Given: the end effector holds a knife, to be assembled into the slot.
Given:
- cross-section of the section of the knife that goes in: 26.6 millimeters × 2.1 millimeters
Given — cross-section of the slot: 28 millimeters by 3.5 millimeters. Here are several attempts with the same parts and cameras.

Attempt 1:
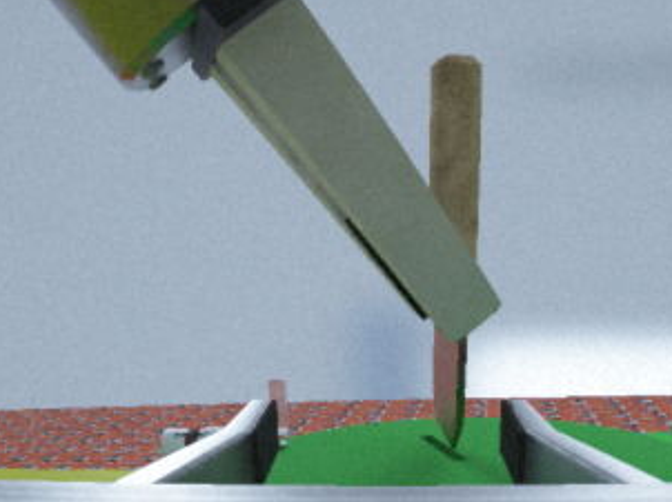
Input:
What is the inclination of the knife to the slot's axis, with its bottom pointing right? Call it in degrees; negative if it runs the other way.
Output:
-4
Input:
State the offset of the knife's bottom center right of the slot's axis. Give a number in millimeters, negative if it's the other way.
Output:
1.0
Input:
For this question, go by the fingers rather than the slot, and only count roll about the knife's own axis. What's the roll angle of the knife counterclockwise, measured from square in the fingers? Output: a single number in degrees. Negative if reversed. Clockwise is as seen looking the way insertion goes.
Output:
-7
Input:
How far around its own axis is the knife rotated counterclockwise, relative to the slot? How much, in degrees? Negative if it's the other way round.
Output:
-7
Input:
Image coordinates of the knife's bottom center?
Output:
(446, 434)
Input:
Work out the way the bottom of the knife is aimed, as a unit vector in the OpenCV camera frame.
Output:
[-0.01, 0.93, 0.36]

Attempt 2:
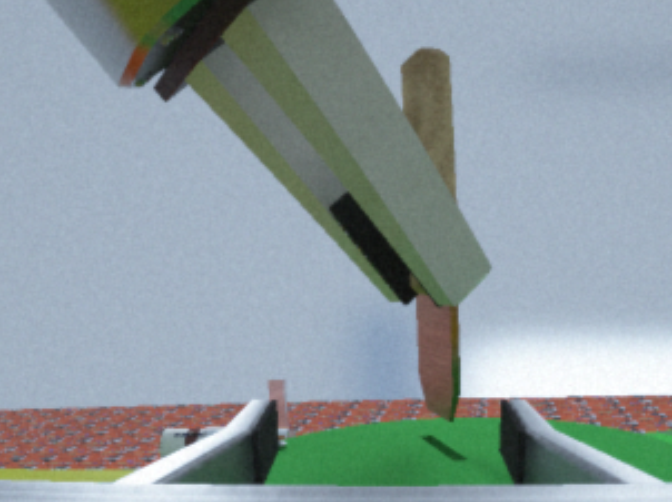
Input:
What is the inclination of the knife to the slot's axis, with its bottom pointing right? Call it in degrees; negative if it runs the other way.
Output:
0
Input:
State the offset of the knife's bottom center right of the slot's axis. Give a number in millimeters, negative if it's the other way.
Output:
-0.4
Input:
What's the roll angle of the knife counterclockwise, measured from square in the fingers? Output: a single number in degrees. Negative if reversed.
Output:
-12
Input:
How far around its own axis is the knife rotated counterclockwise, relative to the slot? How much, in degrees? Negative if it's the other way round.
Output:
0
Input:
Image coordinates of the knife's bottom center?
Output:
(439, 415)
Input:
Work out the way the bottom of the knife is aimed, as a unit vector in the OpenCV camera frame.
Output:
[0.04, 0.98, 0.20]

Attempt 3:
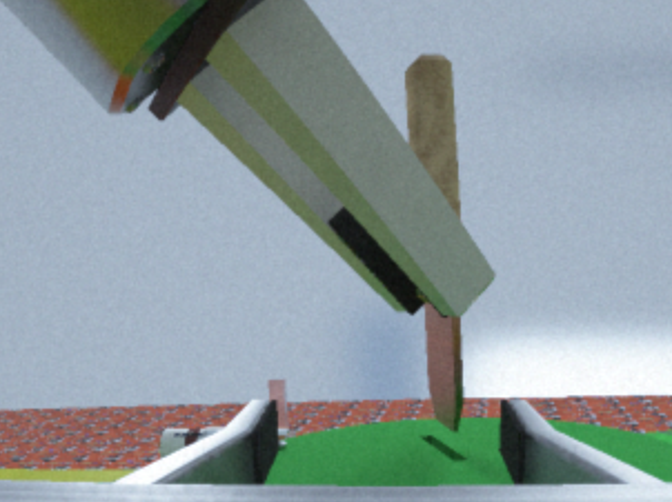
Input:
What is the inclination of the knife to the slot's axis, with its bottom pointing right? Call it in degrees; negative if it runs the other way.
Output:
1
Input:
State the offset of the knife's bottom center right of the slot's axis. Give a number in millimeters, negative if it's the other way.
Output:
1.1
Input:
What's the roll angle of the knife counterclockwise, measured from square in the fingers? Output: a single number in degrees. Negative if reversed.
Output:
-14
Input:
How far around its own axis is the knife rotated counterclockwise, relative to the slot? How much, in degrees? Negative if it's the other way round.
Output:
-4
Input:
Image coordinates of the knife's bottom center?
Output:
(446, 425)
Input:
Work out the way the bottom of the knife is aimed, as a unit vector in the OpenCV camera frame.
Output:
[0.05, 0.98, 0.19]
